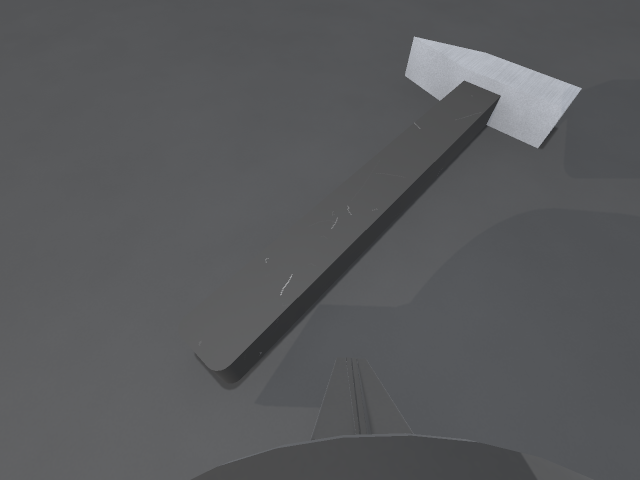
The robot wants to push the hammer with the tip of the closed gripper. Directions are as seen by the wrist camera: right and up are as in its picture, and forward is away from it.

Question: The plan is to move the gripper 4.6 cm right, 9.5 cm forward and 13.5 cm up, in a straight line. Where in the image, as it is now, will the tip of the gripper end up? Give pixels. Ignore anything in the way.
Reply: (413, 80)

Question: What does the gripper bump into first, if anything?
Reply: The hammer

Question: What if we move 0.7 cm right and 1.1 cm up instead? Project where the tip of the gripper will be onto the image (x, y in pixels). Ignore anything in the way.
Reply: (372, 340)
